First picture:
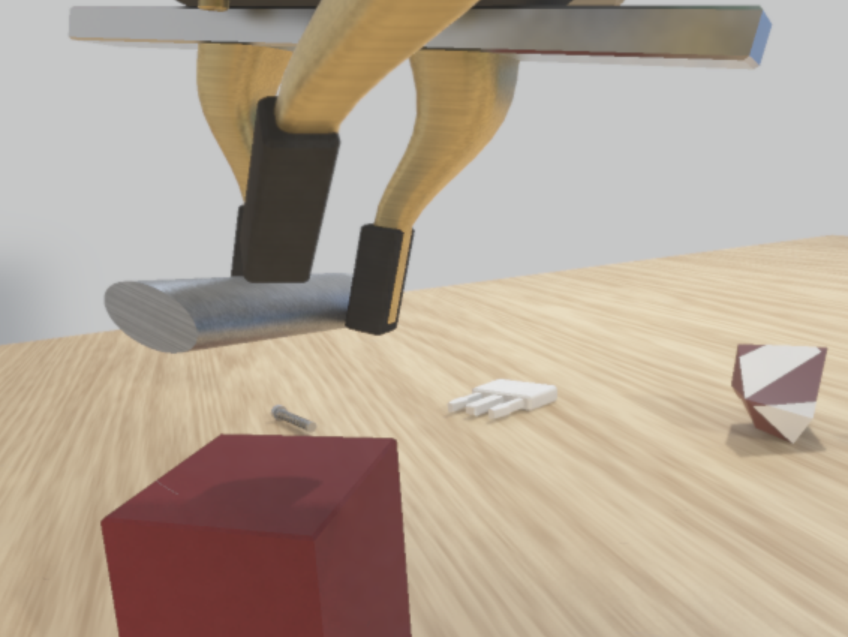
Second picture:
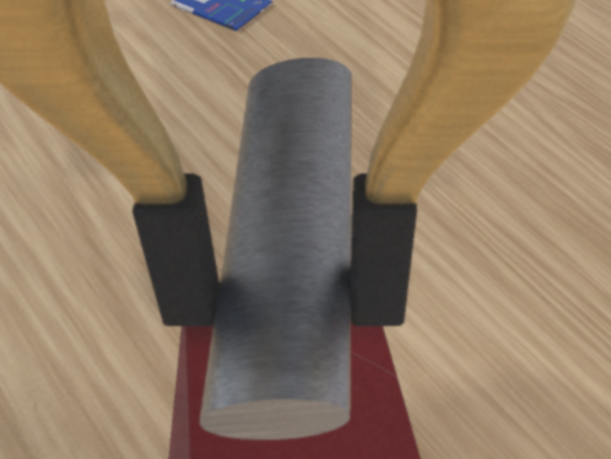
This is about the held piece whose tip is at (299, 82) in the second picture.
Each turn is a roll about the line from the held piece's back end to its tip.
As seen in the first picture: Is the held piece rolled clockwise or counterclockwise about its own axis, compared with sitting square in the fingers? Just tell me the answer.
Clockwise
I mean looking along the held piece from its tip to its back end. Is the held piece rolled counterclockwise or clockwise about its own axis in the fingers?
Clockwise
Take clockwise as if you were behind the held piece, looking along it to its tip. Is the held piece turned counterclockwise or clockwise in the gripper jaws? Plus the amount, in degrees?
Counterclockwise, 9.0°
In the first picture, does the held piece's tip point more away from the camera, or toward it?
Toward
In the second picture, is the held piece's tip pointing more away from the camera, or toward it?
Away
